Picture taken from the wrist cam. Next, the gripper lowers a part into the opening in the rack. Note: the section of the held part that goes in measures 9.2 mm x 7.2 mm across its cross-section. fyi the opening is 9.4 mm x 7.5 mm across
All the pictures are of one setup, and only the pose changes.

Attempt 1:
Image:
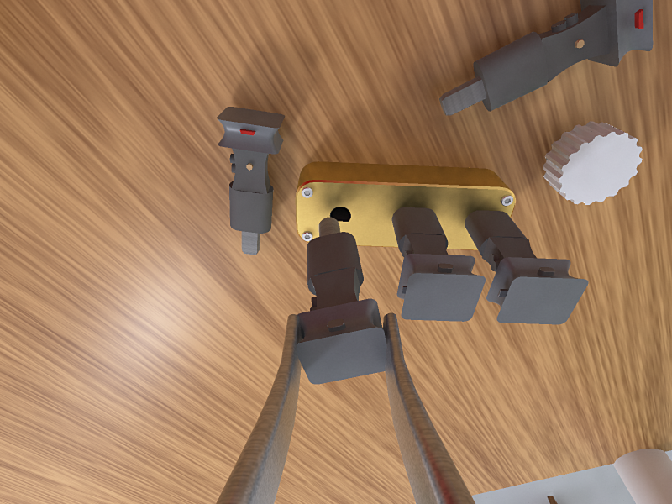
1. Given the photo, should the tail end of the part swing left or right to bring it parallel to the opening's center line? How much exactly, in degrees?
Left, 5 degrees

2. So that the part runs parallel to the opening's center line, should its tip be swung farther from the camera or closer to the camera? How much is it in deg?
Farther, 3 degrees

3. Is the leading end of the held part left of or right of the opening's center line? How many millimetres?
Left, 5.2 mm
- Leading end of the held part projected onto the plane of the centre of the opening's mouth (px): [329, 215]

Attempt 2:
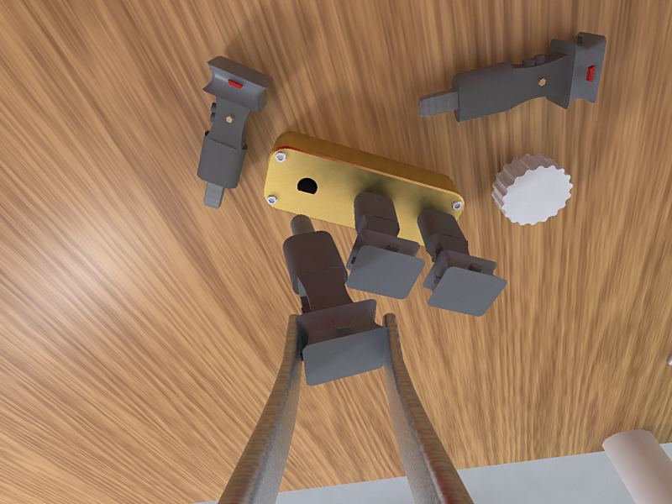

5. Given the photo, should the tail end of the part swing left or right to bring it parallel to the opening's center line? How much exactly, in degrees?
Left, 17 degrees

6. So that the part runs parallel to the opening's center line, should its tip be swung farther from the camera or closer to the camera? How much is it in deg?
Farther, 1 degree

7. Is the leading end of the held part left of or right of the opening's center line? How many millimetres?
Left, 0.7 mm
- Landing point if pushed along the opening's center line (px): [304, 194]
